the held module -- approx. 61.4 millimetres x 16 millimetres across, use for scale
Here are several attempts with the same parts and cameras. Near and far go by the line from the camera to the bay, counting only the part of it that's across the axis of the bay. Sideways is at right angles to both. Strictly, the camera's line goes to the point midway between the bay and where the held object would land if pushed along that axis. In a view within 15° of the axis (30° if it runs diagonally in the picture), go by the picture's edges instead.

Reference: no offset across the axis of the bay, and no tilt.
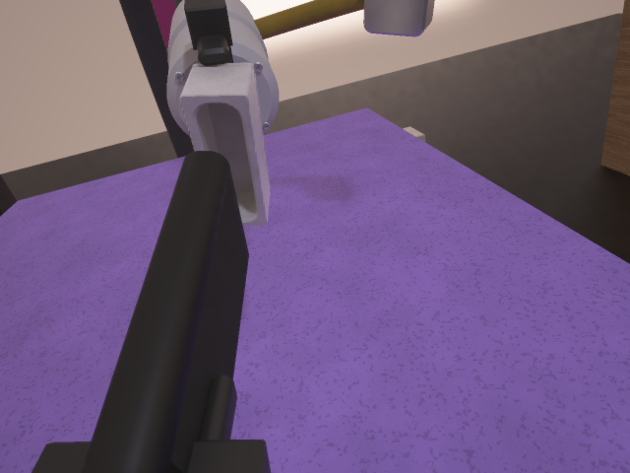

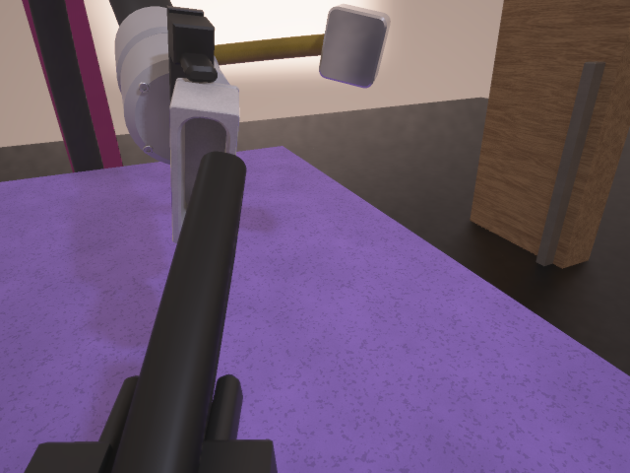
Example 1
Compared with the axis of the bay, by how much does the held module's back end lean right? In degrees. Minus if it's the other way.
-6.6
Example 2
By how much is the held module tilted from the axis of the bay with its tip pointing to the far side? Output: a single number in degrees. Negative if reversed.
-5.6
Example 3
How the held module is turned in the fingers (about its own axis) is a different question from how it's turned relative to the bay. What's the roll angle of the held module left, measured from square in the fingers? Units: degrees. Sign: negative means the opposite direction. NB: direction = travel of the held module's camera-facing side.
-14.0
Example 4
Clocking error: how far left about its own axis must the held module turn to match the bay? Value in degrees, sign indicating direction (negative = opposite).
0.4
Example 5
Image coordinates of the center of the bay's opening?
[202, 186]

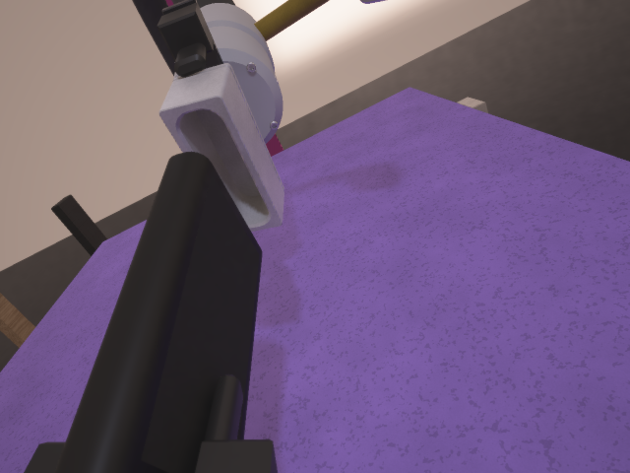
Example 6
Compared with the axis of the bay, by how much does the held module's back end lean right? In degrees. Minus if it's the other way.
0.1
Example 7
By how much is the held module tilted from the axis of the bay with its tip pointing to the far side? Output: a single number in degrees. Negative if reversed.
-0.1
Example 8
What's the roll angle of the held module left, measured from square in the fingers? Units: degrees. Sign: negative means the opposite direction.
14.1
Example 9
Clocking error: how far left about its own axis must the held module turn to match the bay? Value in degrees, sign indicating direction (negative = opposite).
0.0
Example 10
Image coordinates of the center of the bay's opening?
[228, 176]

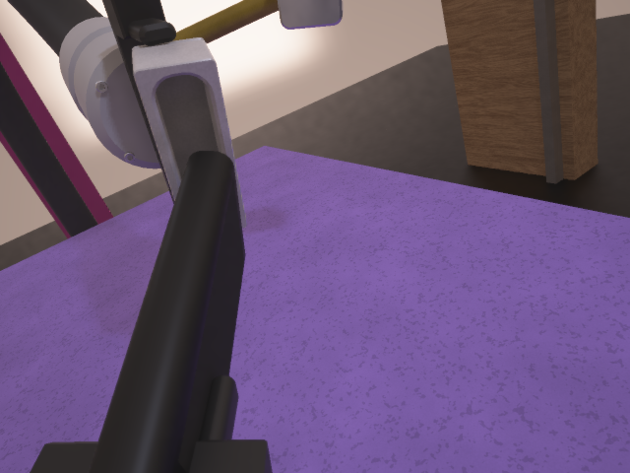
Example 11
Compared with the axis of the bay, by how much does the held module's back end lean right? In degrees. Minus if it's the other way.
-19.8
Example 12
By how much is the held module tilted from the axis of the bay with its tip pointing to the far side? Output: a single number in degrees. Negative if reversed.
-6.3
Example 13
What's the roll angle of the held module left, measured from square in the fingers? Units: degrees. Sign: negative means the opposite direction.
-3.6
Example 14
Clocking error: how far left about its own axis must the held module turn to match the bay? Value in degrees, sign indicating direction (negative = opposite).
3.6
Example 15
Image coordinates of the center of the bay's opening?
[200, 162]

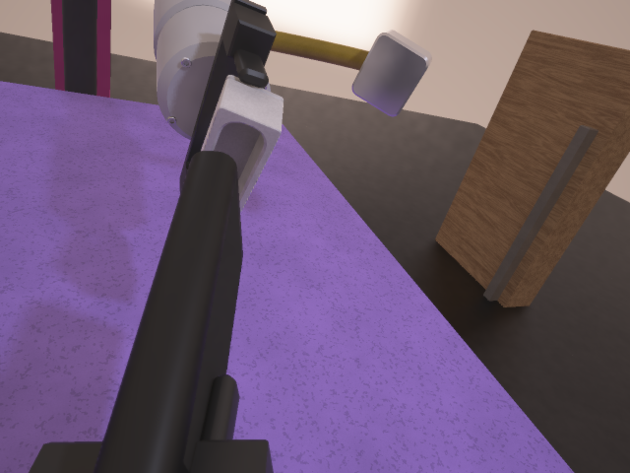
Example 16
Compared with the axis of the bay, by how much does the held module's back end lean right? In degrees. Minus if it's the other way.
0.0
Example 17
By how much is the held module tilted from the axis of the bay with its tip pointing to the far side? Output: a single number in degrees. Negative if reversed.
0.0
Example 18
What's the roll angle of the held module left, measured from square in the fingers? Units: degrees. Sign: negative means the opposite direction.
-6.0
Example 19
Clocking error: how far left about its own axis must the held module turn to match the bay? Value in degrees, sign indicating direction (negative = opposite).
-21.5
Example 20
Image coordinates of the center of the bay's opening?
[224, 182]

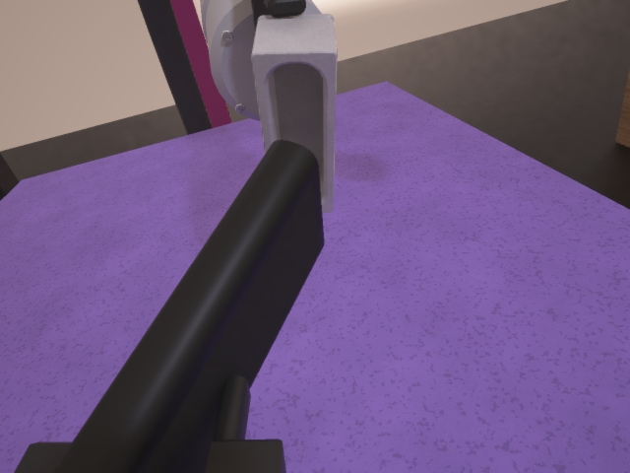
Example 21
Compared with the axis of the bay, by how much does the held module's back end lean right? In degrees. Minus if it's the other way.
-25.2
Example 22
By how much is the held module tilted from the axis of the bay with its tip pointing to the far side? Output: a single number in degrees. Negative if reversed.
-12.0
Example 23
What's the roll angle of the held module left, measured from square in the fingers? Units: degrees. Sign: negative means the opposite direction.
2.4
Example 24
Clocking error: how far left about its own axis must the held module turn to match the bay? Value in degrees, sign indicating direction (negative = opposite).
0.0
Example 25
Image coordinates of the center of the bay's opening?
[299, 148]

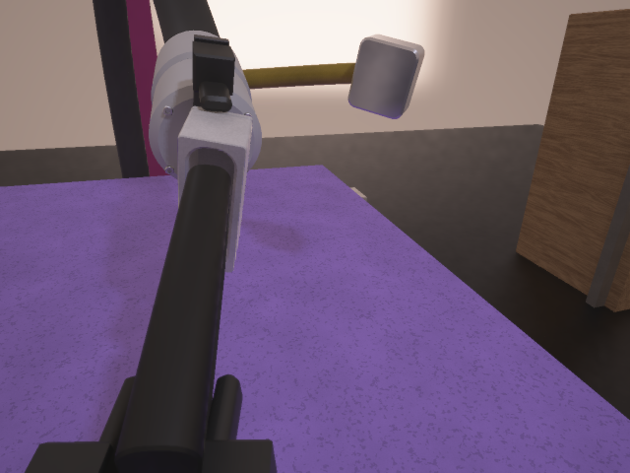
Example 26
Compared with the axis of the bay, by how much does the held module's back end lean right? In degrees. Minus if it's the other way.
4.0
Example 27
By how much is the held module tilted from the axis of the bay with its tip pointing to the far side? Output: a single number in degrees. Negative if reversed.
2.1
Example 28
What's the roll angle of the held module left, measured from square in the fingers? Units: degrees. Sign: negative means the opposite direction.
-12.0
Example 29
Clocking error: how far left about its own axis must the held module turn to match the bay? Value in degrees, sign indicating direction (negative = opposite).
-0.8
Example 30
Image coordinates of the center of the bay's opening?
[208, 214]

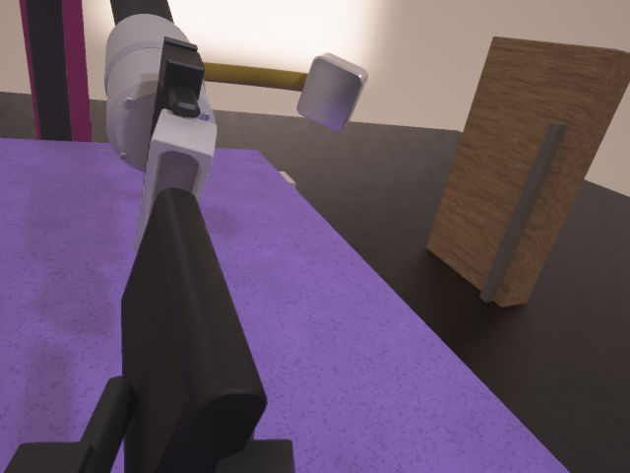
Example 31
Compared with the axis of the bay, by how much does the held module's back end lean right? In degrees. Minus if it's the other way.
11.2
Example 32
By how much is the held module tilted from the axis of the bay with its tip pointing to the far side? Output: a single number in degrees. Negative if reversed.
17.3
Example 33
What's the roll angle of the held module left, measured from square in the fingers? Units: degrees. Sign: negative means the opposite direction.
-28.7
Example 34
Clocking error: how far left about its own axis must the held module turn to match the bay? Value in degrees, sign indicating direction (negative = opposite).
7.7
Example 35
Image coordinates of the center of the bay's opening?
[169, 207]
